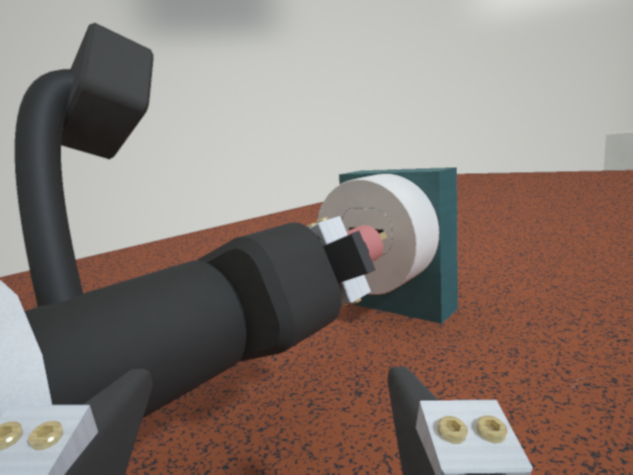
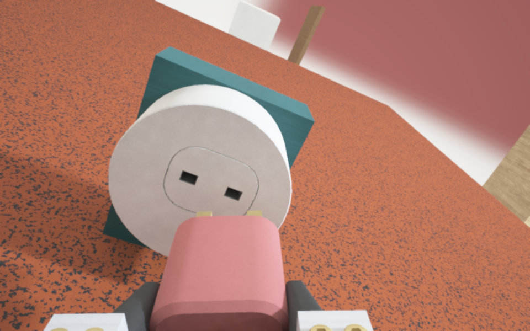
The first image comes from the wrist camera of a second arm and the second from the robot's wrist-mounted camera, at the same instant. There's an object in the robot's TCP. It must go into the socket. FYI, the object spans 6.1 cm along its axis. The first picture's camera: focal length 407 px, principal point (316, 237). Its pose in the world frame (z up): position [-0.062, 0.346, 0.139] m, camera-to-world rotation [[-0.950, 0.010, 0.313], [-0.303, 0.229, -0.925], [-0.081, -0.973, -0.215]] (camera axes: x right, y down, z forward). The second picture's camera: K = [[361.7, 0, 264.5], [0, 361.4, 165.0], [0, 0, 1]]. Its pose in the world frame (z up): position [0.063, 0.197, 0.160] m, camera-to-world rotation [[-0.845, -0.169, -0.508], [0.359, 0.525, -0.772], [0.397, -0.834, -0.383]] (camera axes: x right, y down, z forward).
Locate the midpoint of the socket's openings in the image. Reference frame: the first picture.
(365, 231)
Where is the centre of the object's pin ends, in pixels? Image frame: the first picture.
(369, 240)
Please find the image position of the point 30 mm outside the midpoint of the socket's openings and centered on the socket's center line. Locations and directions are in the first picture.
(341, 241)
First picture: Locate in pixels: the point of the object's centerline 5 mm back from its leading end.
(365, 242)
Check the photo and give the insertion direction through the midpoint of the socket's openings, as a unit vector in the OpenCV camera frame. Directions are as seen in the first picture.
[0.63, -0.22, 0.74]
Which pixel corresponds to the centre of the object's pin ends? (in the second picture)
(229, 214)
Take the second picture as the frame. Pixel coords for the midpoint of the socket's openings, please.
(211, 186)
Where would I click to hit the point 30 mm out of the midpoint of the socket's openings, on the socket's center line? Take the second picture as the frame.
(202, 222)
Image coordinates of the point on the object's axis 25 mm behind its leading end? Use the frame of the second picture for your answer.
(226, 252)
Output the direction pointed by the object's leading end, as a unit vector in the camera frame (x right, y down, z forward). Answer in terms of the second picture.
[-0.04, -0.46, 0.89]
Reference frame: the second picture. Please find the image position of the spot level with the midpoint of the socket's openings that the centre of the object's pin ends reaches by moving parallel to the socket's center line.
(231, 199)
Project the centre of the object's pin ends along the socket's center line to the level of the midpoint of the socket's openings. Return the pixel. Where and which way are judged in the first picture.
(379, 236)
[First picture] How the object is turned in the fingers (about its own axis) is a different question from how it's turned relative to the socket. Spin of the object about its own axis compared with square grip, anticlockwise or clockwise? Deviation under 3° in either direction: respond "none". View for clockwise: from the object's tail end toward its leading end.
none
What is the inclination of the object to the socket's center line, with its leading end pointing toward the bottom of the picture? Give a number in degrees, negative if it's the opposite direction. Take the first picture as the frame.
-2.4
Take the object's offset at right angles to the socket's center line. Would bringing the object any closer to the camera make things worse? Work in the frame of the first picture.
Yes
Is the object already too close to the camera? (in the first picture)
Yes
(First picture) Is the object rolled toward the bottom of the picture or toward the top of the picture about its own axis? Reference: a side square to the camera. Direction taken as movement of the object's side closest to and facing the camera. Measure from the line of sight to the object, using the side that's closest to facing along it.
Down
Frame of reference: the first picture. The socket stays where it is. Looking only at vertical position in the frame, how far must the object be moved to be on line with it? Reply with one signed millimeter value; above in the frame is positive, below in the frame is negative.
+7.0 mm
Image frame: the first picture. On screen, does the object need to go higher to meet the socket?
Yes
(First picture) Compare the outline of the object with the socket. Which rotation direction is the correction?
Clockwise
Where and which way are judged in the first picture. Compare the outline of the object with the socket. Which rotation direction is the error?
Counterclockwise
